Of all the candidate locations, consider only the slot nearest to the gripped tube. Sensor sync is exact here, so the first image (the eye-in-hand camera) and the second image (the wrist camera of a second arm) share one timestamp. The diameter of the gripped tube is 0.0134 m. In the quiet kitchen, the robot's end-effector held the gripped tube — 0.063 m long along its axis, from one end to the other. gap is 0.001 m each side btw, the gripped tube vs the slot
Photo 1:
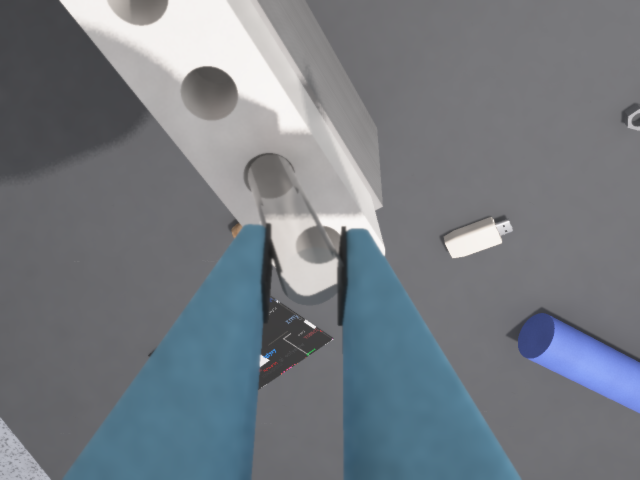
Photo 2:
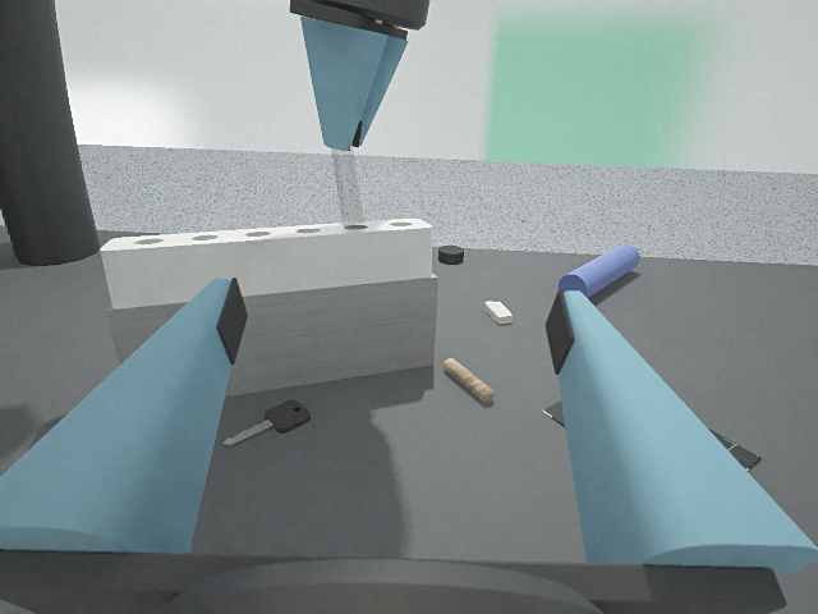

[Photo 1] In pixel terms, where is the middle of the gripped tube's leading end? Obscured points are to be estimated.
(270, 175)

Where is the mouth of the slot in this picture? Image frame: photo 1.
(269, 176)

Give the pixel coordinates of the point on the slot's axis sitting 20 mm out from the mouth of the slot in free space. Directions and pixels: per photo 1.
(269, 212)

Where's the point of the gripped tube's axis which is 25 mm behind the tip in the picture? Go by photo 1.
(283, 206)

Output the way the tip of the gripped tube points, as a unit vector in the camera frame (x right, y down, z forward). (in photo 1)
[-0.21, -0.44, 0.87]

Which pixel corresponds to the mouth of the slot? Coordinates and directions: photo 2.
(355, 227)

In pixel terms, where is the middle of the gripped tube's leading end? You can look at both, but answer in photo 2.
(353, 224)

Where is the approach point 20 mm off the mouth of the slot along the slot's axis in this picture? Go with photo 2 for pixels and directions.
(354, 195)

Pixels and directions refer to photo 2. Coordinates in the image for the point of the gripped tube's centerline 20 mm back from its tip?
(348, 192)

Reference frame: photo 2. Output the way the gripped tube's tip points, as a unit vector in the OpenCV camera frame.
[0.14, 0.98, 0.17]

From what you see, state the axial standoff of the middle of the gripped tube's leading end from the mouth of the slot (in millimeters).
1 mm

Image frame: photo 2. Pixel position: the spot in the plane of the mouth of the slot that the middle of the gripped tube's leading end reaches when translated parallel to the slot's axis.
(354, 227)

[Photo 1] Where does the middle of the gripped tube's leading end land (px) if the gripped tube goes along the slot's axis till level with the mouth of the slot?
(270, 172)

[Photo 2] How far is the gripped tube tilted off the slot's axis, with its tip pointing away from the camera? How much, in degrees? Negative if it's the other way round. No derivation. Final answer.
-11

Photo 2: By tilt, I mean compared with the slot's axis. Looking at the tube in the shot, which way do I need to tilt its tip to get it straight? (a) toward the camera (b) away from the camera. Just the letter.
b

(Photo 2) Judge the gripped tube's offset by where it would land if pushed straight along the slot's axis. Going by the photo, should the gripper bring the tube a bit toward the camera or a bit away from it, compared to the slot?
A bit toward the camera, 1 mm.

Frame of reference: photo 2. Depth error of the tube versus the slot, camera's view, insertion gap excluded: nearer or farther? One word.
farther

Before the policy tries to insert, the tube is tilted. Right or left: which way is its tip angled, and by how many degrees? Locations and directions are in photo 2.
Right, 6 degrees

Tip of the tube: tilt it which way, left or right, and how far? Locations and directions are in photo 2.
6° to the left
